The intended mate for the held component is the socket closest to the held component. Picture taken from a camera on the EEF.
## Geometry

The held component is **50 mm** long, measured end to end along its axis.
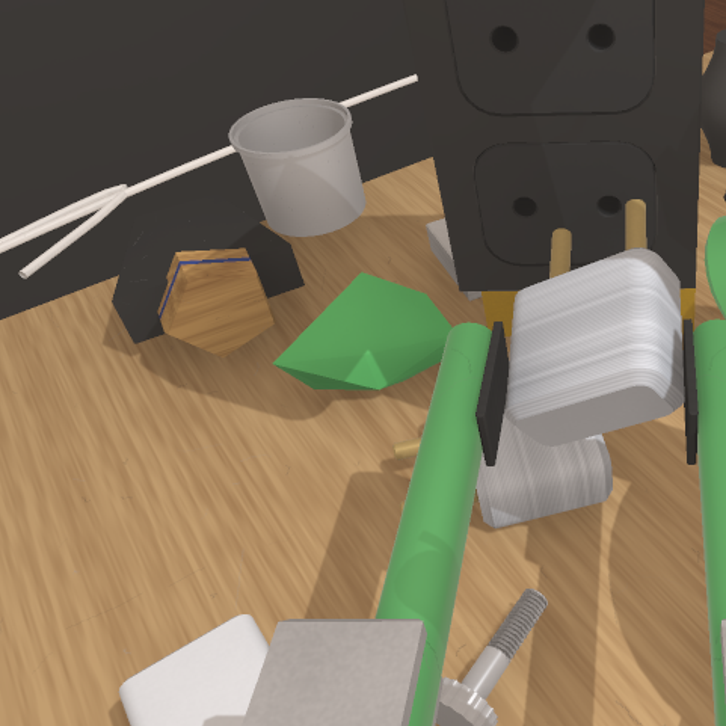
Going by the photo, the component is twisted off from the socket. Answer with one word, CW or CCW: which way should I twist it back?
CW

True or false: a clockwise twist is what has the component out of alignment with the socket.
False

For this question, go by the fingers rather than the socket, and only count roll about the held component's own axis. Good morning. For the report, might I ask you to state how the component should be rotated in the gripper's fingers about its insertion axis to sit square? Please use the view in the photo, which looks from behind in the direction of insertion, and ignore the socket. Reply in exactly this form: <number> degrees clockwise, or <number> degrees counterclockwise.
28 degrees clockwise

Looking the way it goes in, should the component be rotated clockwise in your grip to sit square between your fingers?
Yes

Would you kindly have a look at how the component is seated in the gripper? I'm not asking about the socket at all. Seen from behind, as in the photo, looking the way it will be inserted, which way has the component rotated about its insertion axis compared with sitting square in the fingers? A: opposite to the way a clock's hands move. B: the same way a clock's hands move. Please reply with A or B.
A

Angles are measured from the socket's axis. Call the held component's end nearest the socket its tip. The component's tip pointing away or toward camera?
toward

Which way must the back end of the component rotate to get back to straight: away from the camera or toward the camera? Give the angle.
Toward the camera, 15°

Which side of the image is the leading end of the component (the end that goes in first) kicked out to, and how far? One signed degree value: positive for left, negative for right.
2°

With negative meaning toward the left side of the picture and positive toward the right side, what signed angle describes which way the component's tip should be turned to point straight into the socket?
+2°

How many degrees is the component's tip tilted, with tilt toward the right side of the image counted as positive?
-2°

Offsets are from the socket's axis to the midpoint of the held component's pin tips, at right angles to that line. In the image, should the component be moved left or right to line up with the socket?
Left

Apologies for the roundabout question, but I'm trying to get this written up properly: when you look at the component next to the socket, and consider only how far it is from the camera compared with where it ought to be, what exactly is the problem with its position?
It's too close to the camera

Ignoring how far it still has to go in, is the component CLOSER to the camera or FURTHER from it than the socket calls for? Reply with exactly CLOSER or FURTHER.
CLOSER

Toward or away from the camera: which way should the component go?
Away from the camera
